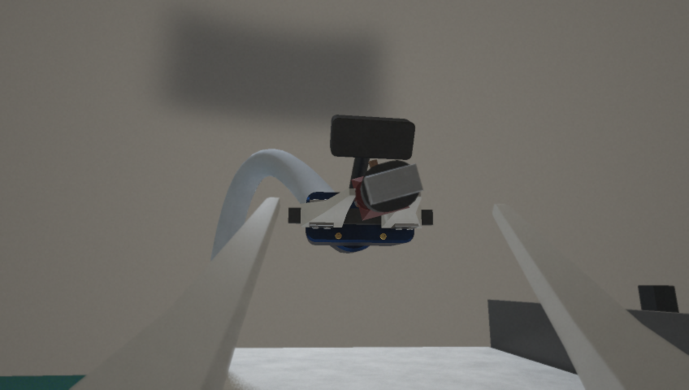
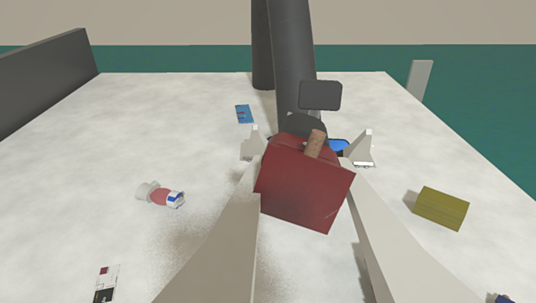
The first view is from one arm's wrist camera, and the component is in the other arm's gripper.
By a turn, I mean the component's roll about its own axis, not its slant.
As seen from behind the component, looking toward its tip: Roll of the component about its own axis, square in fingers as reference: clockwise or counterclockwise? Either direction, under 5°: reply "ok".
clockwise

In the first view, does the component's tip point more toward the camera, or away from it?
toward

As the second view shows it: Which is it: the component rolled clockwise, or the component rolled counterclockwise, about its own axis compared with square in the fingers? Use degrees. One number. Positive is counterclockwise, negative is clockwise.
-16.0

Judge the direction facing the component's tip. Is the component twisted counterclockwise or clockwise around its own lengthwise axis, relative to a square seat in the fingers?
counterclockwise
